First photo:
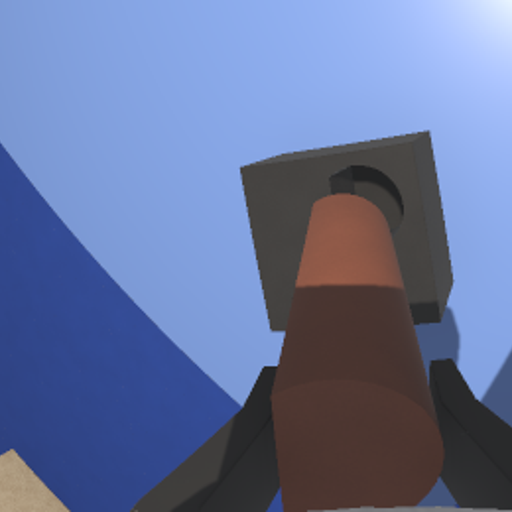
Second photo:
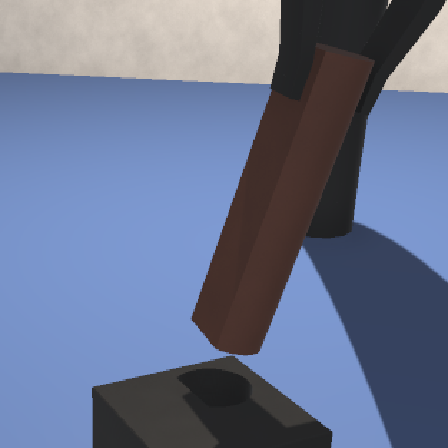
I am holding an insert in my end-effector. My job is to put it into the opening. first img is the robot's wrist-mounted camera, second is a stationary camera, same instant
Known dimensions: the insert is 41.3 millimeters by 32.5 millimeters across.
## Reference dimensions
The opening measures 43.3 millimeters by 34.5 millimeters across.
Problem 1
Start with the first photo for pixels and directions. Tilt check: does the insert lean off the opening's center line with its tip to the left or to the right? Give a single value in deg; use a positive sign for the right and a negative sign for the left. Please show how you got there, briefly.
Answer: Tip at (342, 239)
50 mm back along its center line: (342, 282)
If it were straight, that would be at (303, 275)
The difference has a component of 37.2 px to the right
At about 2.73 px/mm, that's 37.2 / 2.73 = 13.6 mm
Its rear end leans asin(13.6 / 50) = 16° that way, so its tip points to the left
Answer: -16
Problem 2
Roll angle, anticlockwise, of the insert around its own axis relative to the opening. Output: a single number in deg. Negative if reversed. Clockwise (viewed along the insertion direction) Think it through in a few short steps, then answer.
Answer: Across its tip, its midline runs from (305, 241) to (380, 237)
Matched to the opening, that would run from (305, 245) to (379, 233)
So it's rolled about 8° clockwise
Answer: -8
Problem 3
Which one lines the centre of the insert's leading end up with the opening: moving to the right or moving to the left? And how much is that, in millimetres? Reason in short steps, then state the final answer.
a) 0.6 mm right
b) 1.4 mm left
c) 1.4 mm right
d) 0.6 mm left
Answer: Tip at (342, 239), opening at (359, 208)
Gap along the axis ≈ 34.4 mm
Pushed straight in, it lands at (362, 221)
Its miss has a component of 2.9 px to the right
Scale that way ≈ 2.0 px/mm
Offset = 2.9 / 2.0 = 1.4 mm
Answer: b
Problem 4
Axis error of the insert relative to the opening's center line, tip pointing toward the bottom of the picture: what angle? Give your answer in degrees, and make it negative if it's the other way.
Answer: -2
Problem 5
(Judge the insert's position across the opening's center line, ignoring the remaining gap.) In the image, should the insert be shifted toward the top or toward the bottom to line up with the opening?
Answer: Toward the top
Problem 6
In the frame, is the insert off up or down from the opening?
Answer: down
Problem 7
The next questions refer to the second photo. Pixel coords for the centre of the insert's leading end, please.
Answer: (222, 335)
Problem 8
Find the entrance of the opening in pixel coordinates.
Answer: (212, 387)
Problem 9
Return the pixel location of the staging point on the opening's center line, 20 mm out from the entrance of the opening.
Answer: (214, 355)
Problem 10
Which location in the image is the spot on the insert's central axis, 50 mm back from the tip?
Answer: (254, 249)
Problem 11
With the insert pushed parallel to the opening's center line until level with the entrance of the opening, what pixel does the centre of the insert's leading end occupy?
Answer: (219, 392)
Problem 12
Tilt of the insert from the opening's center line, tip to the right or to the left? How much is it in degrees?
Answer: Left, 15°
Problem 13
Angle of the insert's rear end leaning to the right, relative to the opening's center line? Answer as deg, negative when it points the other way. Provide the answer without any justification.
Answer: 15
